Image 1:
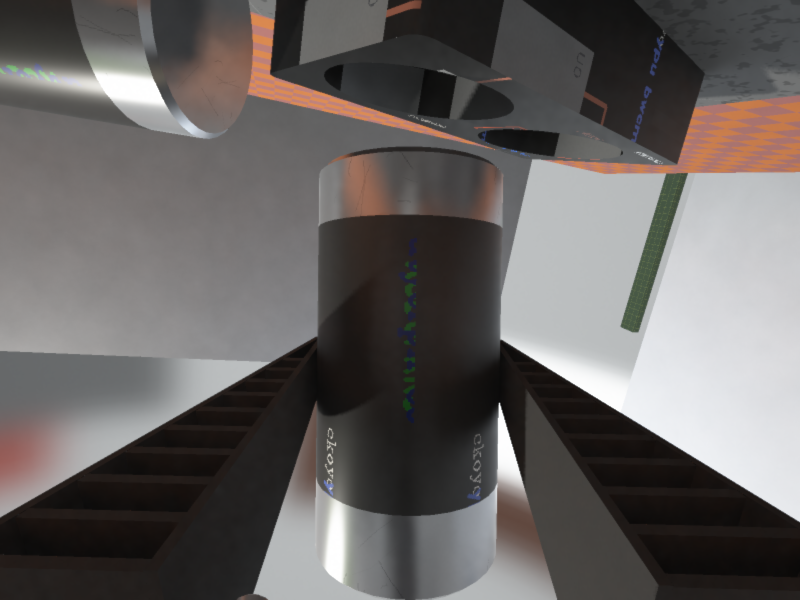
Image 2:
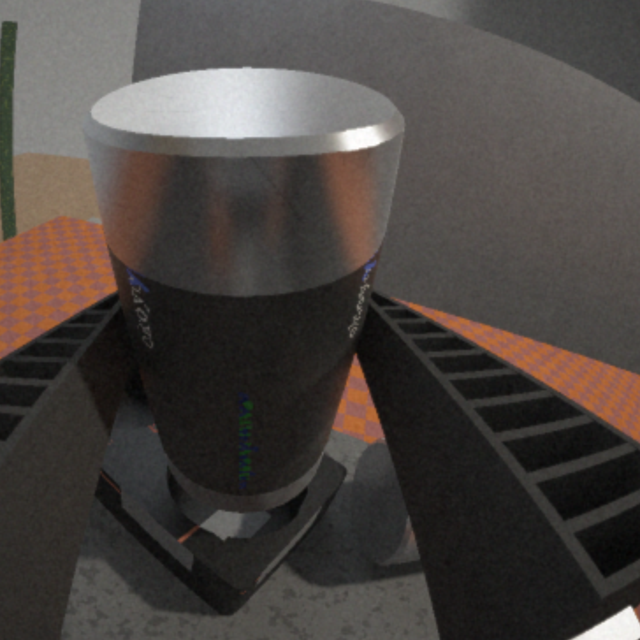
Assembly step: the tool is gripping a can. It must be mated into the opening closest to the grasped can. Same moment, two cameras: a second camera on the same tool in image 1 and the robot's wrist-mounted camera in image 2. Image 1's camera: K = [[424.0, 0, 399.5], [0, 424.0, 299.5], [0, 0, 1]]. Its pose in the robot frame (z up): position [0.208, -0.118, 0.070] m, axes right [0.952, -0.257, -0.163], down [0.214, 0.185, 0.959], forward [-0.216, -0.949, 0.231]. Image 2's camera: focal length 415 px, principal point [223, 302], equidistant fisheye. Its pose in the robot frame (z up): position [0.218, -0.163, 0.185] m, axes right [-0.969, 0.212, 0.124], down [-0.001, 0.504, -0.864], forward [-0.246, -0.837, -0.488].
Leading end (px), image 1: [410, 175]
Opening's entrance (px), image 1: [418, 96]
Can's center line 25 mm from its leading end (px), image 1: [409, 248]
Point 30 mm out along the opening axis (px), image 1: [404, 187]
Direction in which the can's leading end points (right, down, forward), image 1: [0.01, -1.00, -0.02]
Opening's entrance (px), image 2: [238, 476]
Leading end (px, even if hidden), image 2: [243, 441]
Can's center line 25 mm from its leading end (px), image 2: [244, 406]
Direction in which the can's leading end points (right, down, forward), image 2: [0.03, 0.75, 0.66]
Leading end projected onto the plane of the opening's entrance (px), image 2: [234, 478]
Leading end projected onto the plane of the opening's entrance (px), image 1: [424, 95]

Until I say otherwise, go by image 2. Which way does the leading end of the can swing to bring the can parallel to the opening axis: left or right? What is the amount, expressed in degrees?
6° left

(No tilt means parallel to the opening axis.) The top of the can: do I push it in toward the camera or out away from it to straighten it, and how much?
Out away from the camera, 14 degrees

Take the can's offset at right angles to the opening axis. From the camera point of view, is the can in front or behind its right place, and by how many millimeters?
In front, 2.1 mm

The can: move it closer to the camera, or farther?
Farther

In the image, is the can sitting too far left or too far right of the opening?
Left

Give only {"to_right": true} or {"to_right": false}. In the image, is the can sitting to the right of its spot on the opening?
{"to_right": false}

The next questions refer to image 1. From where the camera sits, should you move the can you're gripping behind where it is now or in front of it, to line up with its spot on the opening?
Behind
